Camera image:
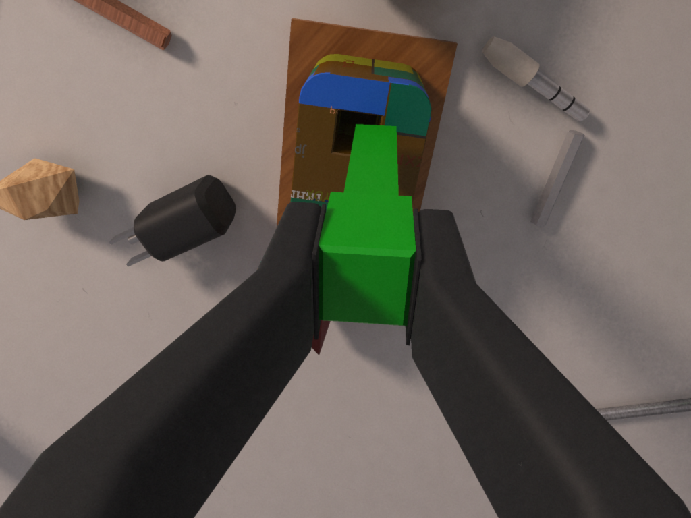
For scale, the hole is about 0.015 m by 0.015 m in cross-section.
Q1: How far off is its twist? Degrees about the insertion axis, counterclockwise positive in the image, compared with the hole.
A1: +6
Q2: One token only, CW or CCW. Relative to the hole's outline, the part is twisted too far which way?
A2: CCW
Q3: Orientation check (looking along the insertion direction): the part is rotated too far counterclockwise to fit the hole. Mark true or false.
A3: True
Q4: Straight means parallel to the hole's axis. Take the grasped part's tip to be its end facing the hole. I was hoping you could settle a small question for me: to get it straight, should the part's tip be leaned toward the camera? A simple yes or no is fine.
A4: No
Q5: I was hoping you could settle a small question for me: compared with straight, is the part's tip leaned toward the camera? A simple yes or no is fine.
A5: Yes
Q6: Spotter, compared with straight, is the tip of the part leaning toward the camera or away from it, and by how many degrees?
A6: Toward the camera, 3°
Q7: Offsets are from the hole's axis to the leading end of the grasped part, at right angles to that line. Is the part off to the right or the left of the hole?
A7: It's off to the right.
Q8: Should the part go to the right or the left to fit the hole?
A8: It should go to the left.
